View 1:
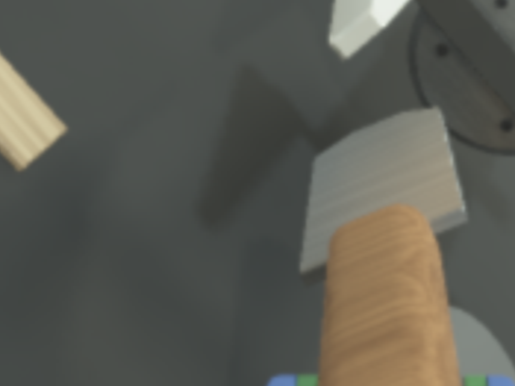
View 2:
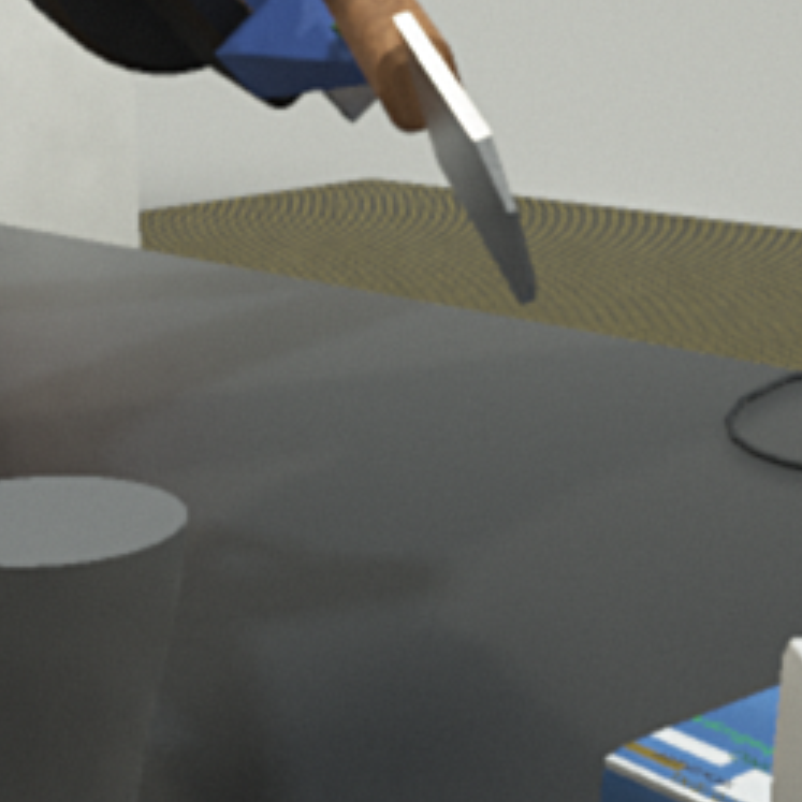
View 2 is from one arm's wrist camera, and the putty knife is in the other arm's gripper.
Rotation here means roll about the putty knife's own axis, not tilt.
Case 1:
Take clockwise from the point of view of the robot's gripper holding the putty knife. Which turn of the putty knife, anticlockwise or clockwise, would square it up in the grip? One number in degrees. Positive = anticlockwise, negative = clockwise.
-23
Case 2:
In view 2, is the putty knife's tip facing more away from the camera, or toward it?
toward
